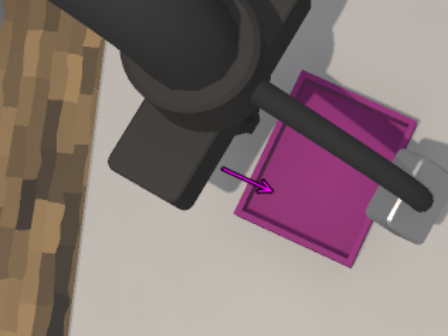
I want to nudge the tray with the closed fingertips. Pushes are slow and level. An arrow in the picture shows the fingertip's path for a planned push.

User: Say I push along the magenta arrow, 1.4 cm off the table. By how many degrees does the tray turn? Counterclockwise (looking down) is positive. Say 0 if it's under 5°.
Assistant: 14
